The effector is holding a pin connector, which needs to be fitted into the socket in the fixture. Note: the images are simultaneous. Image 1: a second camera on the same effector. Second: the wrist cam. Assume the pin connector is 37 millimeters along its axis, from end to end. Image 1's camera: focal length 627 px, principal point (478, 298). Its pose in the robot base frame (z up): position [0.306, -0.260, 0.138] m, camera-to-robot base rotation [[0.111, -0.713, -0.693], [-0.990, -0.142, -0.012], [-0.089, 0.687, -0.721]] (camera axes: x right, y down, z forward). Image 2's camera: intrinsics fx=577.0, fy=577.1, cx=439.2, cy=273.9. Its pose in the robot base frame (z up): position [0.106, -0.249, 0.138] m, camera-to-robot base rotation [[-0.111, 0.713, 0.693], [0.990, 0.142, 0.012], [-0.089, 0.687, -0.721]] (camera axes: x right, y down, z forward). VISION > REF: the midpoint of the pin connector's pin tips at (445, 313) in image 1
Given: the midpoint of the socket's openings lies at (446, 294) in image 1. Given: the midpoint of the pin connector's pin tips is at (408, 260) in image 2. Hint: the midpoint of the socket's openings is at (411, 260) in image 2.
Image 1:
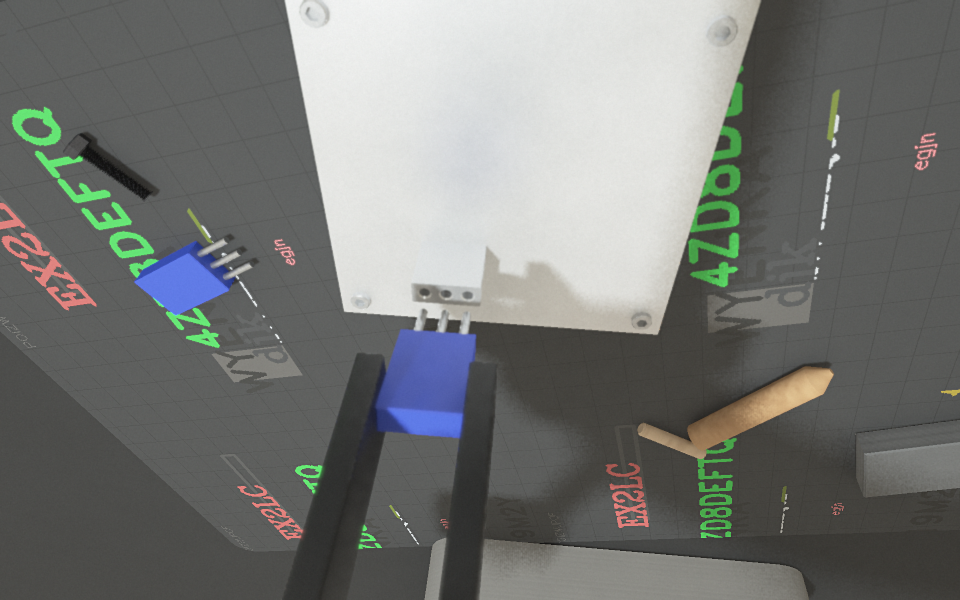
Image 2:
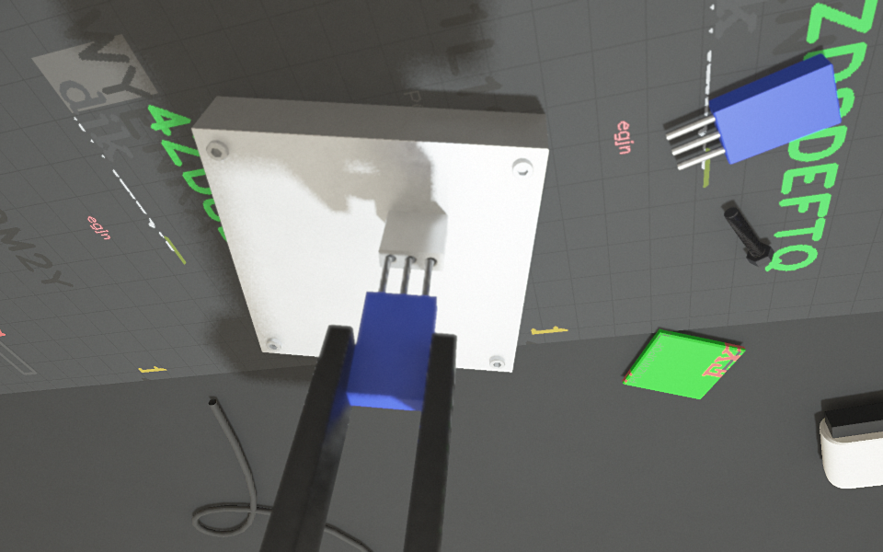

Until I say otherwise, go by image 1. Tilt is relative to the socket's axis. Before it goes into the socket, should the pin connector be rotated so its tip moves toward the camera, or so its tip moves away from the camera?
It should be rotated so its tip moves toward the camera.
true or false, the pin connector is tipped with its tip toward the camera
false
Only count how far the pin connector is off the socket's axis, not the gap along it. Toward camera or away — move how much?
3 mm toward the camera.
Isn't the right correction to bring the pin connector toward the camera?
Yes
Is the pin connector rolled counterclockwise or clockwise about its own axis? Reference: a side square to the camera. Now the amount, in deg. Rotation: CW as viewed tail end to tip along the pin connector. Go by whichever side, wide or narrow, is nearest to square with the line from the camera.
counterclockwise, 11°
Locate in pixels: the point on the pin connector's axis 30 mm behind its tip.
(425, 399)
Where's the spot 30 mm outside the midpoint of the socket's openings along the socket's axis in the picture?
(427, 397)
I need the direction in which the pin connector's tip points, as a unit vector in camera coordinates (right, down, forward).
[0.09, -0.53, 0.84]
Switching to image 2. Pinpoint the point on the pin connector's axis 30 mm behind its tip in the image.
(391, 373)
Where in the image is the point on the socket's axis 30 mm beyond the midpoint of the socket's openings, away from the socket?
(393, 355)
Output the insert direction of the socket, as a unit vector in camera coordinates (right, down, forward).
[0.09, -0.69, 0.72]
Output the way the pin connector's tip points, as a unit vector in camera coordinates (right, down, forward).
[0.09, -0.82, 0.57]
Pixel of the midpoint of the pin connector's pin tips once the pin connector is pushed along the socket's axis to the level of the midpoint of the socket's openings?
(410, 251)
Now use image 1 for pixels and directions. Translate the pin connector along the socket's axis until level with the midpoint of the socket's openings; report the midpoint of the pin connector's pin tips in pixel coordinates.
(446, 304)
